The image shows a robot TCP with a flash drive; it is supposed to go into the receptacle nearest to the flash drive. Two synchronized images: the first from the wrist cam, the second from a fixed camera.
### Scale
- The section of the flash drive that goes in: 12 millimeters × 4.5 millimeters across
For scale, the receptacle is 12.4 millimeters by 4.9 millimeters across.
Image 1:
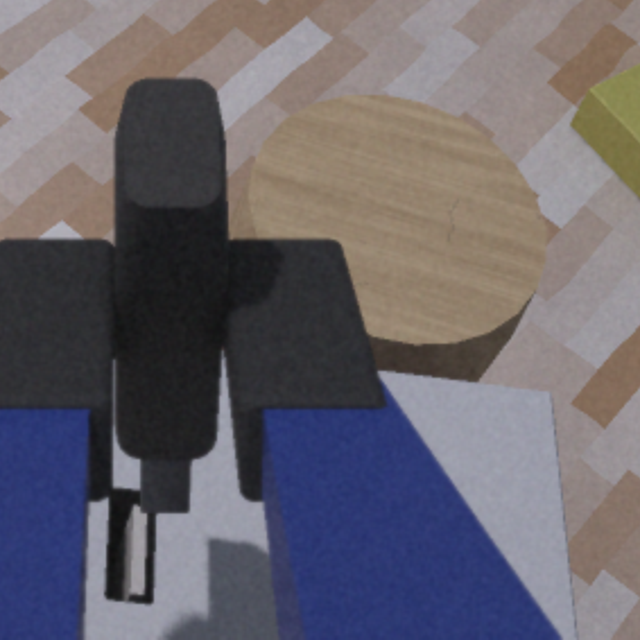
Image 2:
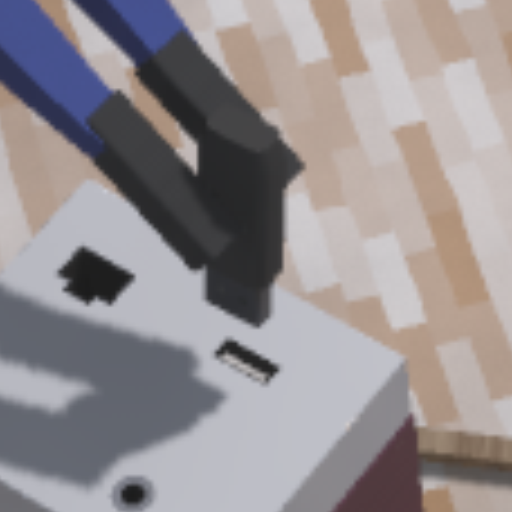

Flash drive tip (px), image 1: (164, 456)
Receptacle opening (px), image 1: (131, 544)
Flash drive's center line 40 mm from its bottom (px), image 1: (170, 195)
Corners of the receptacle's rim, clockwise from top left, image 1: (109, 486), (157, 491), (153, 605), (104, 599)
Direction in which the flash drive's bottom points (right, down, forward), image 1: [0.00, 0.64, 0.77]
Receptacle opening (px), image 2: (246, 361)
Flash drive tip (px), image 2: (238, 308)
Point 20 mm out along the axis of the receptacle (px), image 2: (237, 301)
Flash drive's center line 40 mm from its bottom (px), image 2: (242, 155)
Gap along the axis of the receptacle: 18 mm
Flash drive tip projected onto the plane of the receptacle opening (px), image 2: (246, 361)
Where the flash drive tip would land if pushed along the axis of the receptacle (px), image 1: (130, 545)

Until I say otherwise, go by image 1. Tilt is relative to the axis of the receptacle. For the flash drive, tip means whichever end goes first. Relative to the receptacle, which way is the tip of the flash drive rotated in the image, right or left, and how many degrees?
Right, 10 degrees

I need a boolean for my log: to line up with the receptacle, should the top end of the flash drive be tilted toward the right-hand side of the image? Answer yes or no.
yes

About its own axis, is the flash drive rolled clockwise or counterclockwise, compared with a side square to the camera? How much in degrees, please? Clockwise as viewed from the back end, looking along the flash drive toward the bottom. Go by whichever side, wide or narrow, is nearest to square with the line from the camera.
Counterclockwise, 2°

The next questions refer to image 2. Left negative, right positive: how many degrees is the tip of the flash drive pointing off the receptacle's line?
-7°

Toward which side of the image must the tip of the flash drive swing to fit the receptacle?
Right
